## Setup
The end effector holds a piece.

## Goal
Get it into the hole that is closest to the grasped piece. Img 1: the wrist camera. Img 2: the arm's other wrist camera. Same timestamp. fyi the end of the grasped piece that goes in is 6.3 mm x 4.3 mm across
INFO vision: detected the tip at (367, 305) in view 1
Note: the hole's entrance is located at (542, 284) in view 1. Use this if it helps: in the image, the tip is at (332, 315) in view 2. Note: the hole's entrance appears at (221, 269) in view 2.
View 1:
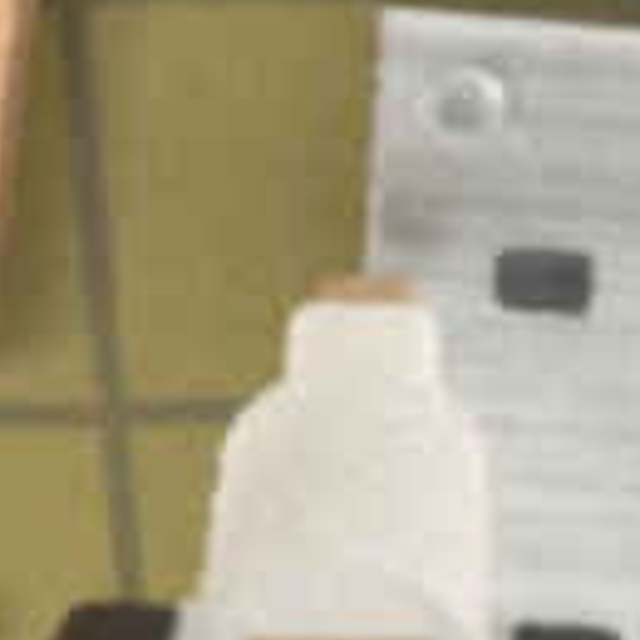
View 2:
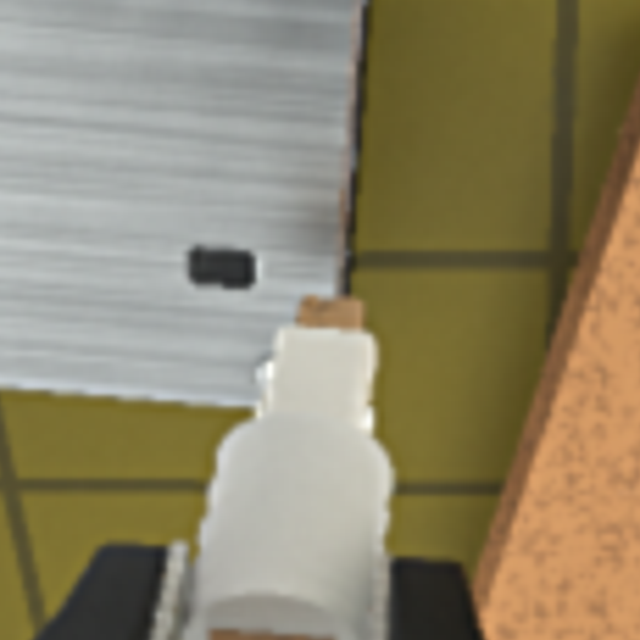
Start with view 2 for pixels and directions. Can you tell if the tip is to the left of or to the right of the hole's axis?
right
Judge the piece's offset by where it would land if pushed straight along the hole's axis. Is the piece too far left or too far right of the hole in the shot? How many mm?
Right, 11.1 mm
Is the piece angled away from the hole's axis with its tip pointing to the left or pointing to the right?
right
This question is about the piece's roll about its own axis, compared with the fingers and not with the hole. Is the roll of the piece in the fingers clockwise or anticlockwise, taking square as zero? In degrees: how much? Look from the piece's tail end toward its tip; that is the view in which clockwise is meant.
0°
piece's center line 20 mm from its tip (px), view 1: (357, 449)
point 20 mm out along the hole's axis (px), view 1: (537, 417)
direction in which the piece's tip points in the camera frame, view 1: [-0.02, -0.49, 0.87]
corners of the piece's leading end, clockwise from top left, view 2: (299, 294), (365, 298), (364, 336), (299, 331)
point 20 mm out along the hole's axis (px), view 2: (197, 398)
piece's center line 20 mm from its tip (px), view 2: (308, 449)
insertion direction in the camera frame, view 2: [0.04, -0.67, 0.74]
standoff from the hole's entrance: 5.9 mm
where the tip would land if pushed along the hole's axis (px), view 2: (336, 279)
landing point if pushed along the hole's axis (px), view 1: (374, 269)
